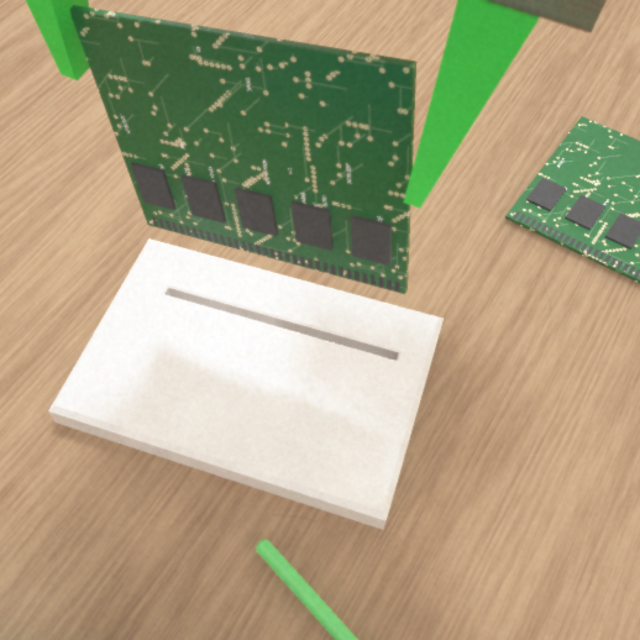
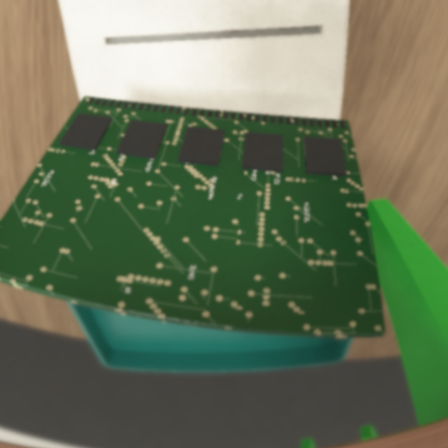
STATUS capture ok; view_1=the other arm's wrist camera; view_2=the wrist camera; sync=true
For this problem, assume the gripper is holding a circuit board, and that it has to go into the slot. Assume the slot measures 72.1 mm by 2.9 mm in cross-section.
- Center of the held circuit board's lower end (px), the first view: (270, 255)
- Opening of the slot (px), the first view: (278, 321)
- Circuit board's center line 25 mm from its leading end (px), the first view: (256, 180)
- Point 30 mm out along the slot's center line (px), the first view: (277, 255)
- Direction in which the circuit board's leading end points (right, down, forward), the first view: [0.11, 0.56, 0.82]
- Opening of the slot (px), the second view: (212, 36)
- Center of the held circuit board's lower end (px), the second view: (213, 111)
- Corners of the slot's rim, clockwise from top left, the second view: (105, 38), (321, 26), (321, 34), (106, 46)
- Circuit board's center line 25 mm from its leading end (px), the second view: (198, 175)
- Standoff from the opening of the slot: 35.8 mm
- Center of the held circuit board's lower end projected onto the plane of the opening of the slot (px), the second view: (213, 51)
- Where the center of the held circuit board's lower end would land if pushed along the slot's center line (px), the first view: (272, 336)

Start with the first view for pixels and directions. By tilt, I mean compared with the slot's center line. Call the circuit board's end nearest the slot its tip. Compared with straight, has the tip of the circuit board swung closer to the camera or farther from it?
closer

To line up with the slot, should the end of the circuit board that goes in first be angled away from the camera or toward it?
away

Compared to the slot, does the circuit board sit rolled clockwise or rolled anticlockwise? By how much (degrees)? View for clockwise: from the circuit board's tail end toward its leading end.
5° clockwise

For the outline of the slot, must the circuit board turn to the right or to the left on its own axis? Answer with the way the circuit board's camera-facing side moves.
Right

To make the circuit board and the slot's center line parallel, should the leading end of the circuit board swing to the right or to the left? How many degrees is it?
6° left

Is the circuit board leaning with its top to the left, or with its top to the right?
Top to the left

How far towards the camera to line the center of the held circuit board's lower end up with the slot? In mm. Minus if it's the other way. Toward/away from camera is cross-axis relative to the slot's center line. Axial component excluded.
-5.1

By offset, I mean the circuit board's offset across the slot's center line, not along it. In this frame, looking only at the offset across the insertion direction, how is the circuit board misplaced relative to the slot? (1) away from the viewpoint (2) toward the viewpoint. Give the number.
2

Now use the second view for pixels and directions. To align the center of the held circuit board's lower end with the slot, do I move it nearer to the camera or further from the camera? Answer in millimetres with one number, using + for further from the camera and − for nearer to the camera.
-5.4

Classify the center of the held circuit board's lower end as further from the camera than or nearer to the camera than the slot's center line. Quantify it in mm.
5.4 mm further

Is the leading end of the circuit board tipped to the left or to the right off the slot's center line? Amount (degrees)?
6° right

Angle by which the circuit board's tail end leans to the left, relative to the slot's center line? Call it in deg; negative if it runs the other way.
6
